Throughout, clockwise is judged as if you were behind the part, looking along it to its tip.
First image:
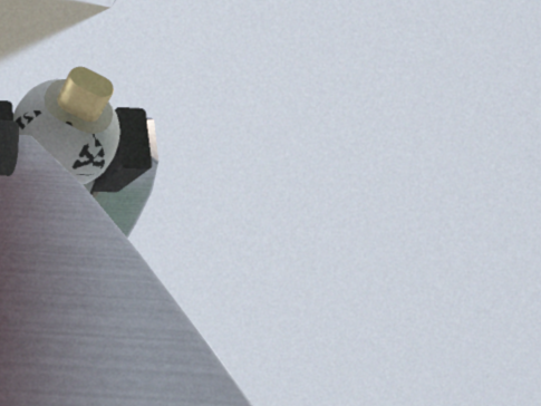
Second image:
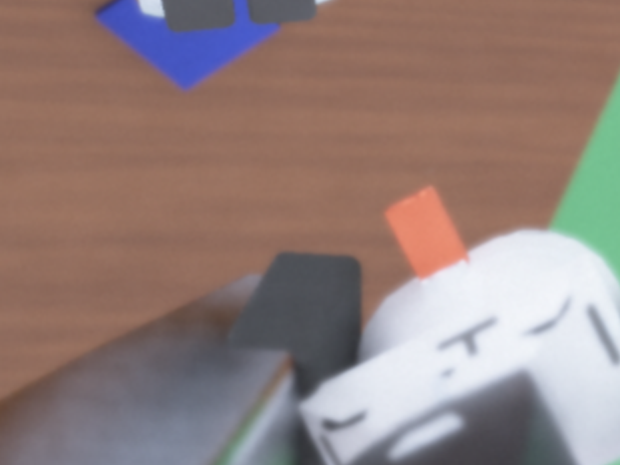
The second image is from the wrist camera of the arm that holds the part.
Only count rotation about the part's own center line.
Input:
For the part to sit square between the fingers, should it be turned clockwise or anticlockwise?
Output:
clockwise
